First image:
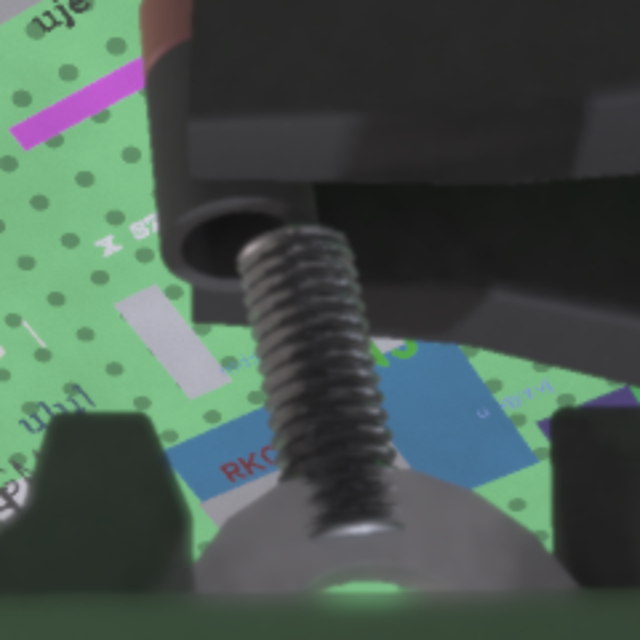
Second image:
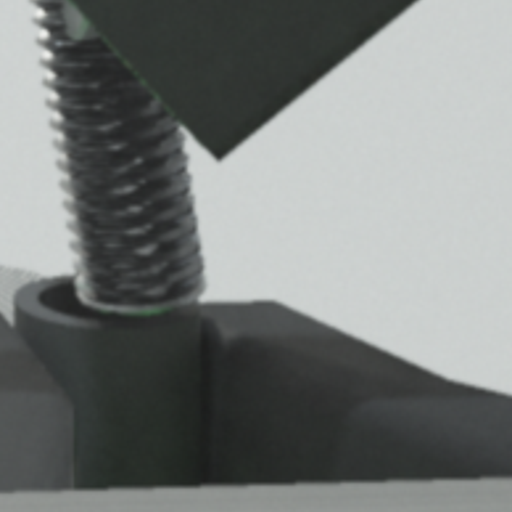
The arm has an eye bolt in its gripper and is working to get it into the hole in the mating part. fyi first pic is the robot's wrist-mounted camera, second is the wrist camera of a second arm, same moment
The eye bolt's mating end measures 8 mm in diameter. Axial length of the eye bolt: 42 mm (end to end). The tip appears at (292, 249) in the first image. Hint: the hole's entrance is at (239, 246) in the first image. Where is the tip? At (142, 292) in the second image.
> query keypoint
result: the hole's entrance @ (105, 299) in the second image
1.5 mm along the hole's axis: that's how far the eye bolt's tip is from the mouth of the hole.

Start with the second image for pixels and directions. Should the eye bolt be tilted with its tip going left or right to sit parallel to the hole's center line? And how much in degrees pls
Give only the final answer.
left, 7.9 deg
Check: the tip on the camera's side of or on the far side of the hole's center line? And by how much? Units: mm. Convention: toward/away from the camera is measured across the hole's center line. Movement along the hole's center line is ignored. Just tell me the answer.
camera's side, 3.1 mm
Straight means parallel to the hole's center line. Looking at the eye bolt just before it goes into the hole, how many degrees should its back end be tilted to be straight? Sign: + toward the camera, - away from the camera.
-5.5°
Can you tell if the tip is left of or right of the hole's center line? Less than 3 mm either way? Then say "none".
none
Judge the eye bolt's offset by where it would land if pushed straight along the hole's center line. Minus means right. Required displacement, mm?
2.2 mm
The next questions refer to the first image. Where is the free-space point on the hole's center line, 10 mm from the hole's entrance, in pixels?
(256, 368)
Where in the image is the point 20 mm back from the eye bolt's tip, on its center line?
(351, 535)
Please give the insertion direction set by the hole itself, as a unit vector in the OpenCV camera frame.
[-0.01, -0.73, 0.68]
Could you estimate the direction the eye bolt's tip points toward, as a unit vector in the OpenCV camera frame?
[-0.08, -0.82, 0.56]
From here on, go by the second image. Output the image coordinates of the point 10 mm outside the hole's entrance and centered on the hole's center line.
(104, 142)
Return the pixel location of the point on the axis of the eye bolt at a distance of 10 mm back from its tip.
(117, 133)
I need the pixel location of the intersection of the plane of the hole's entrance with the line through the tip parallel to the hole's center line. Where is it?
(142, 316)
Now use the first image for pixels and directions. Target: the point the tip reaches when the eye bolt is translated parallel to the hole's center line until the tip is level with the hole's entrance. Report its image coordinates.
(289, 231)
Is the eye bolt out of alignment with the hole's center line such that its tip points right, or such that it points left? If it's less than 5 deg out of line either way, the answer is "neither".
neither
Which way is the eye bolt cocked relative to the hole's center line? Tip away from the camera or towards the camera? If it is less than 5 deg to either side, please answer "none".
towards
